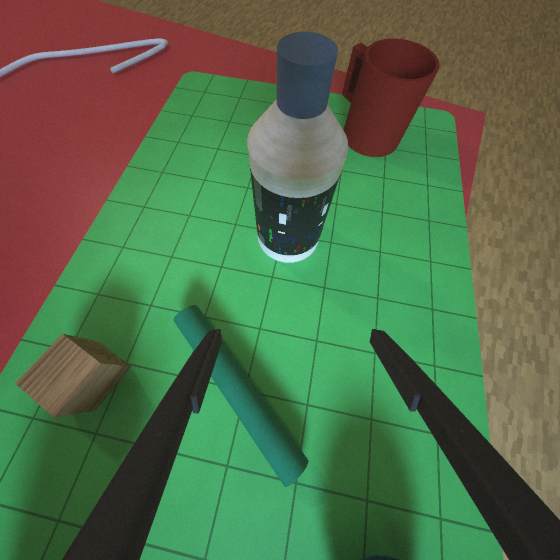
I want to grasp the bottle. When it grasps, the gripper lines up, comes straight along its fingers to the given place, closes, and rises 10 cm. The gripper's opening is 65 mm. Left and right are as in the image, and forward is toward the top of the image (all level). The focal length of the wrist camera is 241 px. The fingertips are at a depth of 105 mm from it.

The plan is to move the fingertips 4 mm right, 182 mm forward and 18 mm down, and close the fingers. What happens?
It's held firmly, and lifts cleanly.

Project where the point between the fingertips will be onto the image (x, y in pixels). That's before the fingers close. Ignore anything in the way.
(293, 107)
